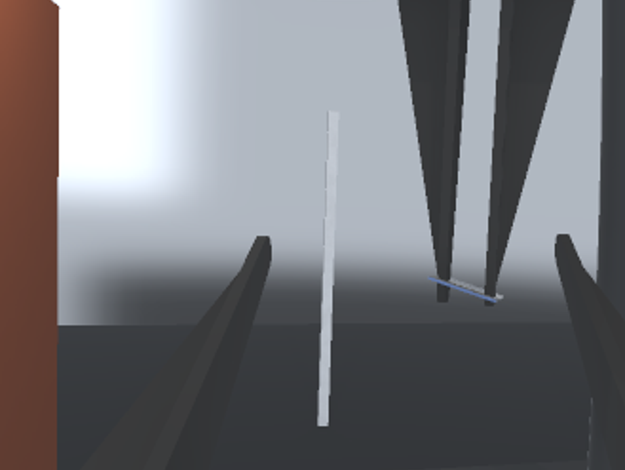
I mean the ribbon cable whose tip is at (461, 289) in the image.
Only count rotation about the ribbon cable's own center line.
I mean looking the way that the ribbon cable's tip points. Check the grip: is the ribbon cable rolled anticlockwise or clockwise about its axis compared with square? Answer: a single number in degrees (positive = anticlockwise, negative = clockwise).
+14.9

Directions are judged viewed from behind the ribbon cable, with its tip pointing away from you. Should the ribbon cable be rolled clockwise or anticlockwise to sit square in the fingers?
Clockwise

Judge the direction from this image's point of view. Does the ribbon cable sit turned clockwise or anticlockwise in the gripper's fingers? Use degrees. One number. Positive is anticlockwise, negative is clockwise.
-14.9
